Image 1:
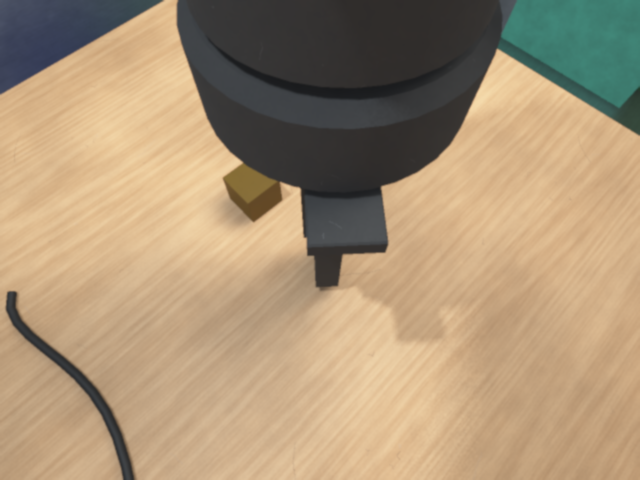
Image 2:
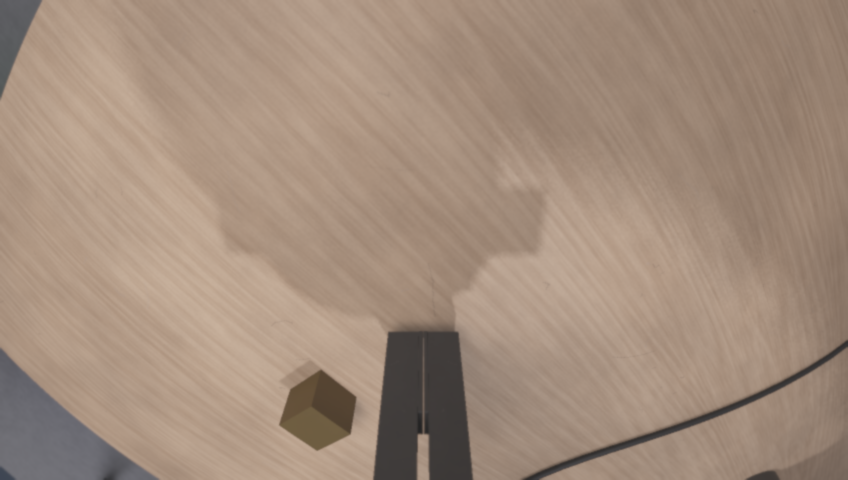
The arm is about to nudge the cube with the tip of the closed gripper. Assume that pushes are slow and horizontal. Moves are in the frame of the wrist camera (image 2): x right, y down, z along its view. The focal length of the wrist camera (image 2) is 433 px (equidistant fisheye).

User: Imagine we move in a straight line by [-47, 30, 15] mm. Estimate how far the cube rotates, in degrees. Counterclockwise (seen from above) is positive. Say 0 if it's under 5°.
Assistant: 50
